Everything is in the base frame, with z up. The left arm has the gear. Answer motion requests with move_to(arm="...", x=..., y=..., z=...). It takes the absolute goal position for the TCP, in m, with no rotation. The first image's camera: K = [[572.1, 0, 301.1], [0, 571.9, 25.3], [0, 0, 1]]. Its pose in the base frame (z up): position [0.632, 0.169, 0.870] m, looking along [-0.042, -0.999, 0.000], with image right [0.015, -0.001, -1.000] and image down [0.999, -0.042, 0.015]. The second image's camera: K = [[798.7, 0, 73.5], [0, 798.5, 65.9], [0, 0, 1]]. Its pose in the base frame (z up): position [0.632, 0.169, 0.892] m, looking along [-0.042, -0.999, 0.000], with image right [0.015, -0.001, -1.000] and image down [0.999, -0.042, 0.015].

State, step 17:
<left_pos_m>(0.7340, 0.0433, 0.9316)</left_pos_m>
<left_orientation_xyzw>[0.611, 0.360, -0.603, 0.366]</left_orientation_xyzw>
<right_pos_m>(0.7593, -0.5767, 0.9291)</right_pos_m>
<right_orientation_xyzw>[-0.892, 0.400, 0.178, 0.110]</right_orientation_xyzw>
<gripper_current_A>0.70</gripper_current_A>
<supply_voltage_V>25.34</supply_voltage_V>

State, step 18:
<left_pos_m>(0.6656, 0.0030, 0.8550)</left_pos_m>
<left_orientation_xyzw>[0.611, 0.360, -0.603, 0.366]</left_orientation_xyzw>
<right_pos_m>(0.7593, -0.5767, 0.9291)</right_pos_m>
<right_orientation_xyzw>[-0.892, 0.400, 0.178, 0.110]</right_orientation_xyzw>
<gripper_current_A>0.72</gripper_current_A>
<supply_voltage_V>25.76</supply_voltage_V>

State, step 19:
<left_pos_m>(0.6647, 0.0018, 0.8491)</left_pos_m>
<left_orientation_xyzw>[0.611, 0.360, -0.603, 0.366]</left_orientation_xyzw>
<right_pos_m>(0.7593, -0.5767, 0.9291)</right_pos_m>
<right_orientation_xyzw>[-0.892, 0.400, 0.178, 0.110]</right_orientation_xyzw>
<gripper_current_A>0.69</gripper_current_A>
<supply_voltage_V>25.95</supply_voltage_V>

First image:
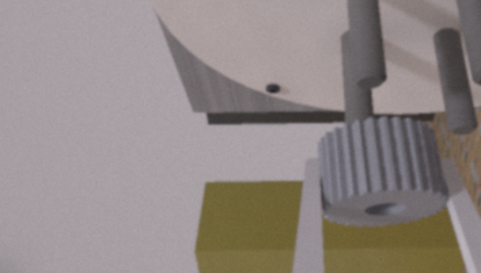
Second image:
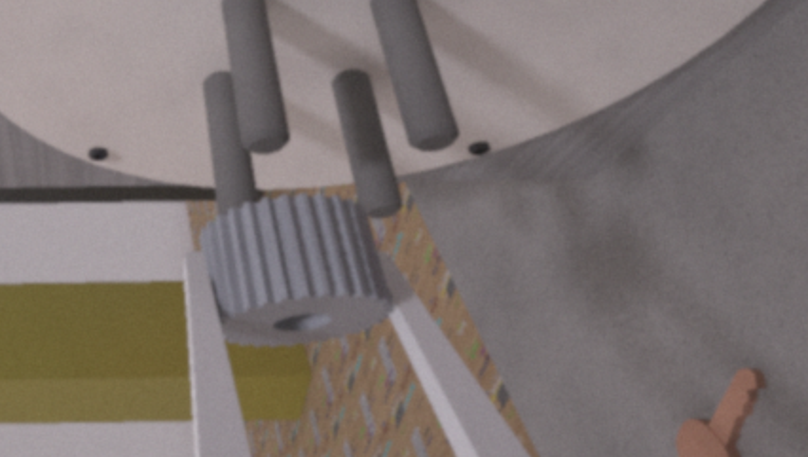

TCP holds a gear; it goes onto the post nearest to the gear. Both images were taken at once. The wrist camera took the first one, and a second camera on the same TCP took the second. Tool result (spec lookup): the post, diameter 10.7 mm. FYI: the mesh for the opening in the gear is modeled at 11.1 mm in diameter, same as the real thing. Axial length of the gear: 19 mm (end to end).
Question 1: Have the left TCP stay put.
move_to(arm="left", x=0.6647, y=0.0018, z=0.8491)
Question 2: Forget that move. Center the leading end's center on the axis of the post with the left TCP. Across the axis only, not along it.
move_to(arm="left", x=0.6653, y=0.0008, z=0.8491)
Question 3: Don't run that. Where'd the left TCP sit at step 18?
(0.6656, 0.0030, 0.8550)
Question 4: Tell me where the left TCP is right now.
(0.6647, 0.0018, 0.8491)
